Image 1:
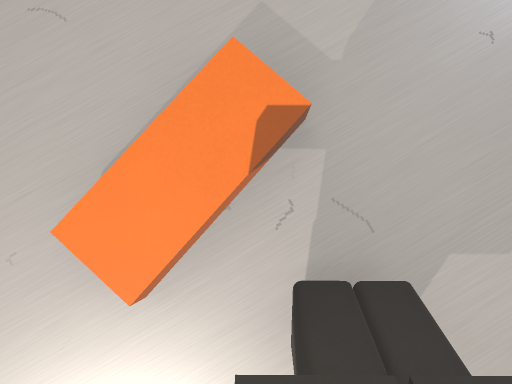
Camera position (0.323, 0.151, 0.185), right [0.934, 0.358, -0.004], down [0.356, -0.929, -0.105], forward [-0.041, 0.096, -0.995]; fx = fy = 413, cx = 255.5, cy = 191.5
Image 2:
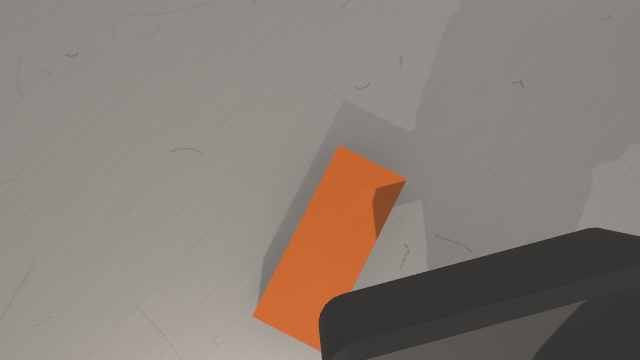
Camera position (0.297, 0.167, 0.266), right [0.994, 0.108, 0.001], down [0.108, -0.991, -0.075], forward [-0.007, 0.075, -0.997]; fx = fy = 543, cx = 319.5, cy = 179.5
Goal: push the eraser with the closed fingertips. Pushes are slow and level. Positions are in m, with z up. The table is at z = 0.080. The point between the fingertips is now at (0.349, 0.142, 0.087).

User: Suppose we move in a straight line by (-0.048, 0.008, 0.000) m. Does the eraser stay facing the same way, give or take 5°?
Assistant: No

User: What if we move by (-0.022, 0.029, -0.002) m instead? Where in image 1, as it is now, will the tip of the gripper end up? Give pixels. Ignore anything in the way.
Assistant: (301, 163)
